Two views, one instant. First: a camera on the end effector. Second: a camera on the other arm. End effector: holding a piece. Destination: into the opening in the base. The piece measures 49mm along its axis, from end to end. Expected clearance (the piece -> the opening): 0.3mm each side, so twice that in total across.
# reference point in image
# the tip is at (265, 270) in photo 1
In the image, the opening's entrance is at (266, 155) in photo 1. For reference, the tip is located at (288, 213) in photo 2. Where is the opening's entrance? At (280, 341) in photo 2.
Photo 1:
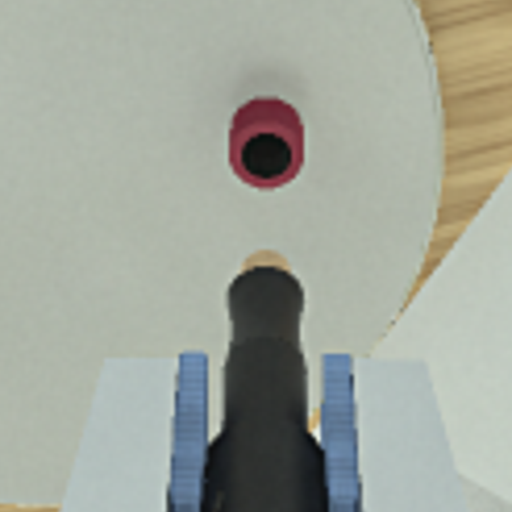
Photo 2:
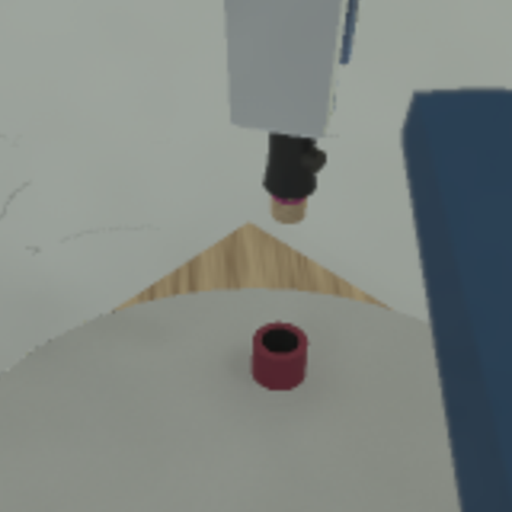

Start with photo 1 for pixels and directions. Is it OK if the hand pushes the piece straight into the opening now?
Yes. It's lined up and straight, so guide it straight in.
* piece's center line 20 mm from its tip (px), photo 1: (265, 399)
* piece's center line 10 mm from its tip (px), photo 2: (291, 151)
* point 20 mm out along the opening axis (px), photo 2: (287, 229)
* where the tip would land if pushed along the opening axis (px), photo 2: (280, 341)
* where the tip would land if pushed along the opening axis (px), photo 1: (266, 155)
